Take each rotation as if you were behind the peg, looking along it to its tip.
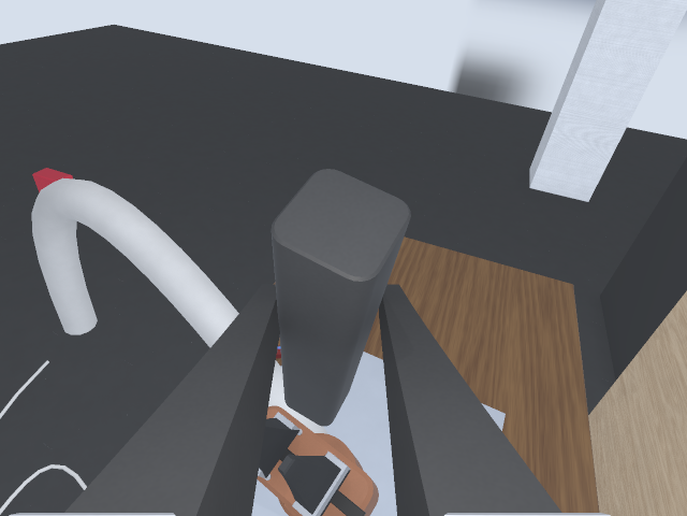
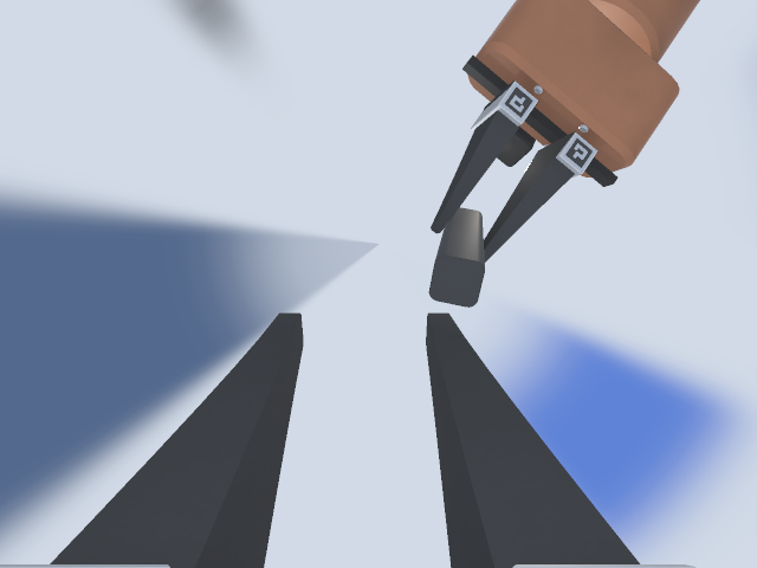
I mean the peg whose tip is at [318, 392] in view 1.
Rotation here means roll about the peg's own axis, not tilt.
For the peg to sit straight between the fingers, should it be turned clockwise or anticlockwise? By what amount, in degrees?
28.4° anticlockwise
